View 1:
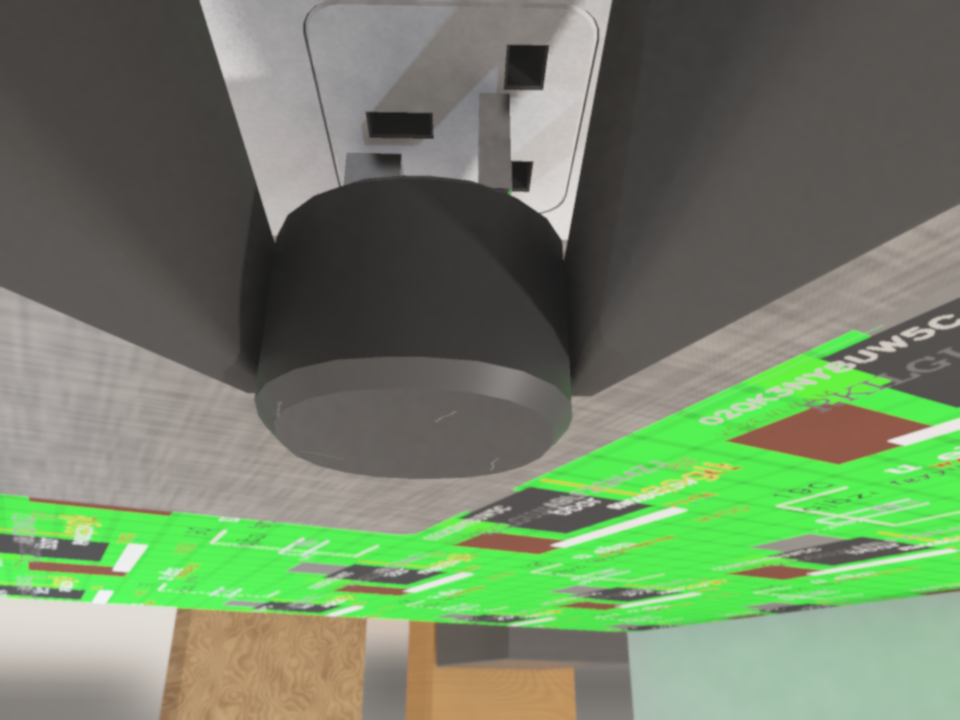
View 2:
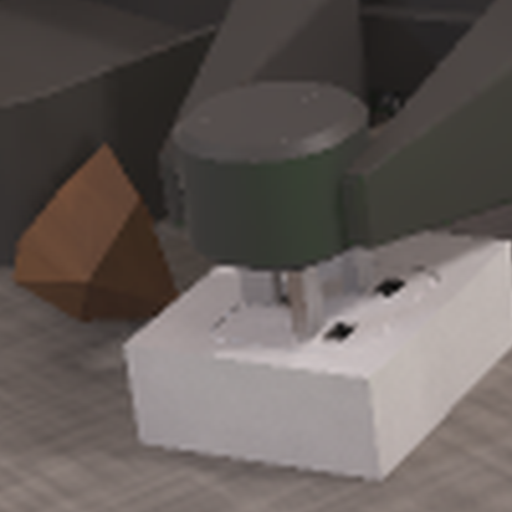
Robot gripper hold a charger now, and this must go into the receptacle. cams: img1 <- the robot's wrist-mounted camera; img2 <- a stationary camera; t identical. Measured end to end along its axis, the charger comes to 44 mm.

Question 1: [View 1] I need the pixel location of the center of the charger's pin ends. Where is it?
(426, 160)
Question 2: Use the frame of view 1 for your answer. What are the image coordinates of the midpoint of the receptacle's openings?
(453, 126)
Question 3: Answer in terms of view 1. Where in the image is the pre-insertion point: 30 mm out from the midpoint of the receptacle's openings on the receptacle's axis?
(449, 311)
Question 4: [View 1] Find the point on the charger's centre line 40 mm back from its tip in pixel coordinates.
(417, 413)
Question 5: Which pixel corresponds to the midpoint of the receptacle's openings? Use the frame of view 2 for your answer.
(324, 304)
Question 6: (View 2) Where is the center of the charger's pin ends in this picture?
(295, 306)
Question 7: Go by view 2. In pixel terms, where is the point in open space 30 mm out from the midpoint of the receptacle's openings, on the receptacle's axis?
(307, 173)
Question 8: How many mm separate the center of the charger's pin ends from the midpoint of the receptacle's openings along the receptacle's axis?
1.6 mm
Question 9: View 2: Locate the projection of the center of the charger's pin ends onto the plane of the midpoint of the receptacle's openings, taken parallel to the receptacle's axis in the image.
(296, 313)
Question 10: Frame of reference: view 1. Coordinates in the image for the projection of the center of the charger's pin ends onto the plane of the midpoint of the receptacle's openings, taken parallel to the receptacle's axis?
(426, 151)
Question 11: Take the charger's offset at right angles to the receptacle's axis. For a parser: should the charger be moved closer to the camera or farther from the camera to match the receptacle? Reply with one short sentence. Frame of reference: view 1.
It should be moved closer to the camera.
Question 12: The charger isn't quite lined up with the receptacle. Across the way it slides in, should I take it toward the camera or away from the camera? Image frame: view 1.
toward
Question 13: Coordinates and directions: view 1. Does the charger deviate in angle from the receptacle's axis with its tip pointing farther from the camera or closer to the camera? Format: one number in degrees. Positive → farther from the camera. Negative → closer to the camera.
0
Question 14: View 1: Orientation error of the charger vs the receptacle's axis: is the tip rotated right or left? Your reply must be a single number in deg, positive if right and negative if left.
0
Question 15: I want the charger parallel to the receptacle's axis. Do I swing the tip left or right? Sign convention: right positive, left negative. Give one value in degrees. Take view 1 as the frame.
0
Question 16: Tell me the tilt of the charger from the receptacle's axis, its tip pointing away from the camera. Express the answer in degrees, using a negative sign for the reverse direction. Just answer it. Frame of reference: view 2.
0
